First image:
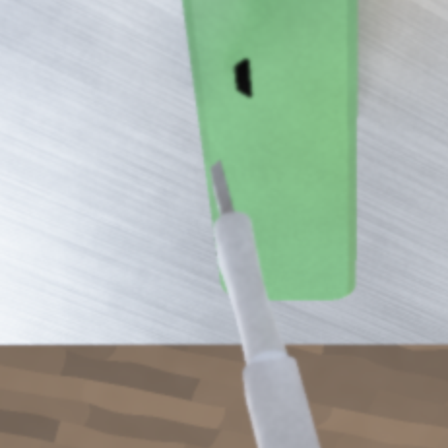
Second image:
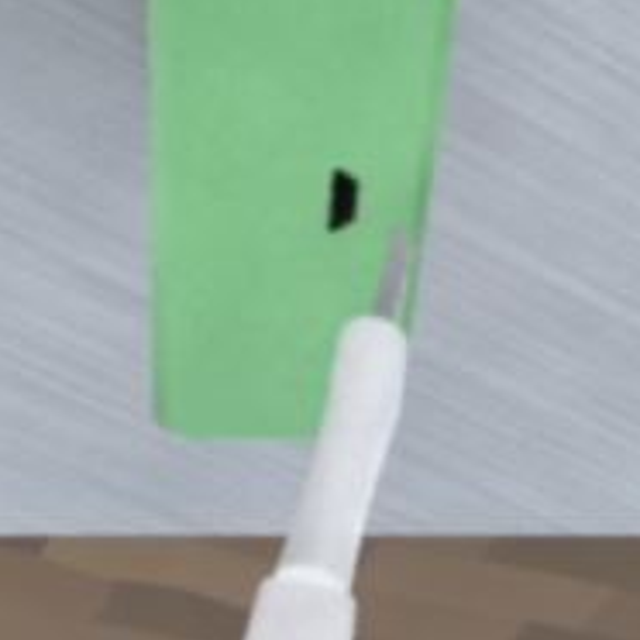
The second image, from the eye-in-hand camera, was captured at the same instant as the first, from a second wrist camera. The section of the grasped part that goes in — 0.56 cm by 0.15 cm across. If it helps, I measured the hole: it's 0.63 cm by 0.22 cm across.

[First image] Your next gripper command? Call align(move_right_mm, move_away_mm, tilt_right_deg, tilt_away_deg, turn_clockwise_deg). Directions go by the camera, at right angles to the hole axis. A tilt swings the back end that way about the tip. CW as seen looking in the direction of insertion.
align(2.4, -6.0, -14, 2, 0)
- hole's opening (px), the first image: (243, 78)
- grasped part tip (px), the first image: (217, 176)
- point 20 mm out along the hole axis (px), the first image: (235, 191)
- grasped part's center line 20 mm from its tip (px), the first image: (247, 293)
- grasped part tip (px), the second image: (401, 254)
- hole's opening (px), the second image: (343, 201)
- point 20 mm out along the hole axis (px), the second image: (355, 398)
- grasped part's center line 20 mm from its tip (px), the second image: (346, 465)
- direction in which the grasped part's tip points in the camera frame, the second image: [0.24, -0.83, 0.50]
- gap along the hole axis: 12 mm
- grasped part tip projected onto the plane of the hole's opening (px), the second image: (392, 141)
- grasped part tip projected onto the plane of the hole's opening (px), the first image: (222, 112)
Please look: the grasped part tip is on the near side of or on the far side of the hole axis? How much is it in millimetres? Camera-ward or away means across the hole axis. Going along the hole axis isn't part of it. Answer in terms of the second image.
5 mm to the near side
